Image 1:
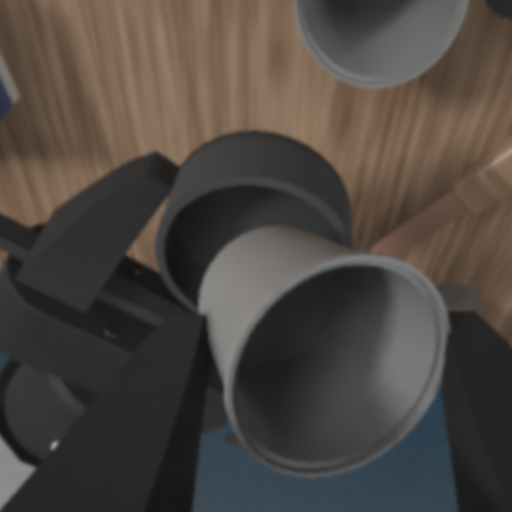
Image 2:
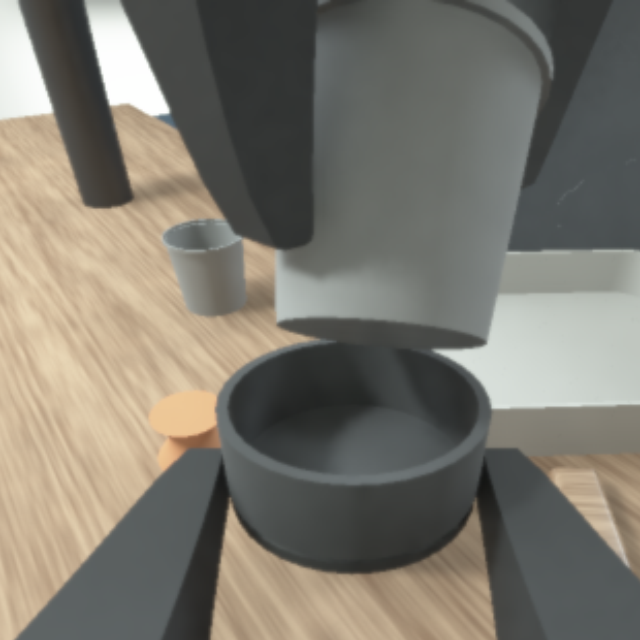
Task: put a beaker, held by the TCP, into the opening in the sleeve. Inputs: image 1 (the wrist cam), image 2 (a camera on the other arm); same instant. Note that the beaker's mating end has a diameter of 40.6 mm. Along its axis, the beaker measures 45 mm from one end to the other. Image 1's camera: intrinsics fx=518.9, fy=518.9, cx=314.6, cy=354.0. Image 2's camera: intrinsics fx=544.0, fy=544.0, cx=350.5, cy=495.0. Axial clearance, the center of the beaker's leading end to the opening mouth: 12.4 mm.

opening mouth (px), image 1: (255, 265)
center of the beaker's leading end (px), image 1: (273, 300)
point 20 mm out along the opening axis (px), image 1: (250, 315)
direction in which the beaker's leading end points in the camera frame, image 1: [-0.41, -0.43, 0.80]
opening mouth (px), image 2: (353, 397)
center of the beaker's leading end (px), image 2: (380, 336)
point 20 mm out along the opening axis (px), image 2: (353, 301)
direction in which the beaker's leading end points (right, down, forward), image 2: [-0.09, 0.98, 0.17]
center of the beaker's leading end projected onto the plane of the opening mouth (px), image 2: (378, 391)
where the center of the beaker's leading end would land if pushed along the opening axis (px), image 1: (275, 270)
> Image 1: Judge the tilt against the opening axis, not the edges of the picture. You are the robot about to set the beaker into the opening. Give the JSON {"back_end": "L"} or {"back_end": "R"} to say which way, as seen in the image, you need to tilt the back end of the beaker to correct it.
{"back_end": "L"}
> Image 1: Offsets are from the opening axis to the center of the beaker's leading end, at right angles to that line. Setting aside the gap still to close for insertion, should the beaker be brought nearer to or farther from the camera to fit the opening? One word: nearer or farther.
nearer
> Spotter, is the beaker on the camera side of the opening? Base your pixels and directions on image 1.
No
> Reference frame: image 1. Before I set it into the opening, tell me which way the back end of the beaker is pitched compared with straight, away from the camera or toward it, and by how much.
Toward the camera by 25°
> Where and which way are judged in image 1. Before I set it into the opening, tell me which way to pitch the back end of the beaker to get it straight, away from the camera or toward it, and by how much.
Away from the camera by 25°
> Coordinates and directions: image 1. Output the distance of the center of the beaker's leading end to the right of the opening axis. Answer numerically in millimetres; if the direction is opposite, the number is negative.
5.6
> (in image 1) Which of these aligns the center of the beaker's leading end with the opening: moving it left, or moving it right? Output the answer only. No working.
left
